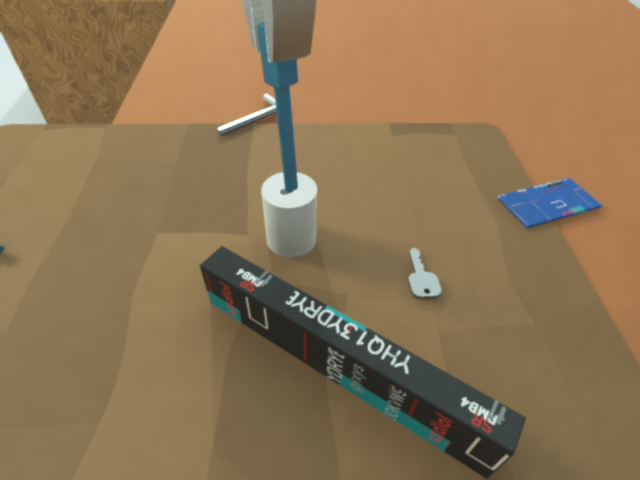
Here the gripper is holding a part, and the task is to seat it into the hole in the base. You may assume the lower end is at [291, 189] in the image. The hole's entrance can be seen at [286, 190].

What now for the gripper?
Swing the part's top 3 degrees right and 6 degrees to the near side, pivoting on its lower end. Roll it 16 degrees clockwise, as seen from its top. Move the part 2.9 mm left and 12.3 mm to the far side. Then slide it straight in.
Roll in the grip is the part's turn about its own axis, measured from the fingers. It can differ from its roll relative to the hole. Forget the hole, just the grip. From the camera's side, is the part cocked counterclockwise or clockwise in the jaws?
counterclockwise
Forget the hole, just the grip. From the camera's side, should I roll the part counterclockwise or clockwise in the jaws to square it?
clockwise
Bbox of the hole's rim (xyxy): [279, 187, 293, 194]
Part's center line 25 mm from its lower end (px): [287, 149]
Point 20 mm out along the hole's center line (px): [285, 163]
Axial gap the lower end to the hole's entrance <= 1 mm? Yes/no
No
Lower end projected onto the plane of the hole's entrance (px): [292, 204]
